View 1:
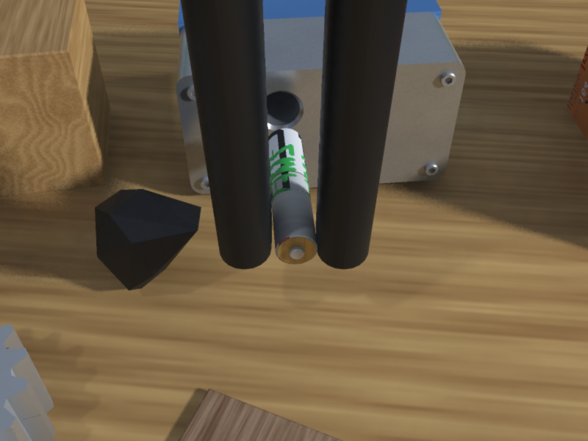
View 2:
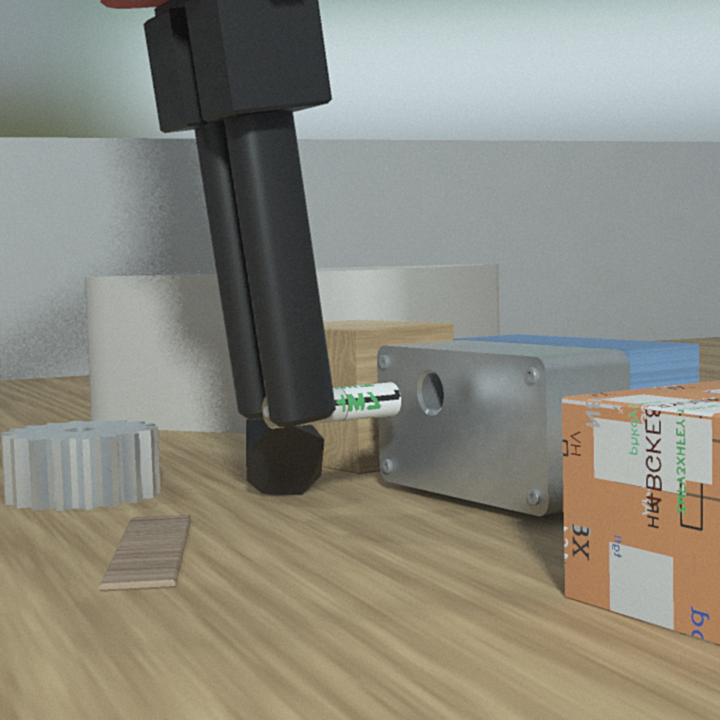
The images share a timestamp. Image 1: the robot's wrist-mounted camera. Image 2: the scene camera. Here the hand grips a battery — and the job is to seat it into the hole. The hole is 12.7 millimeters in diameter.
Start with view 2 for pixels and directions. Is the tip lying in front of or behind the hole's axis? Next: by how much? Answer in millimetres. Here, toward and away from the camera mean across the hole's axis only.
0.1 mm in front
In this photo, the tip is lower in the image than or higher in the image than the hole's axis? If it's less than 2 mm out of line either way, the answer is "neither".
neither
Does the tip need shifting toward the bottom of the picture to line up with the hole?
No
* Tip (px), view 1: (284, 142)
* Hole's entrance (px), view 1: (279, 111)
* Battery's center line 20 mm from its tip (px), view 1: (289, 186)
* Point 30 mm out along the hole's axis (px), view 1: (287, 173)
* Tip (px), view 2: (392, 398)
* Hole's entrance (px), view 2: (430, 392)
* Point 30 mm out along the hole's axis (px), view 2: (351, 400)
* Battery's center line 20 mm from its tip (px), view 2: (338, 404)
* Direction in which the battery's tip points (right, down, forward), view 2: [0.84, -0.07, 0.53]
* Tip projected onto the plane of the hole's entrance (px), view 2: (430, 395)
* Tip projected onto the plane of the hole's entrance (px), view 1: (280, 113)
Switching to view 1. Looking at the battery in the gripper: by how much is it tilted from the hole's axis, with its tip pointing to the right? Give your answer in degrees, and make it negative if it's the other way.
0
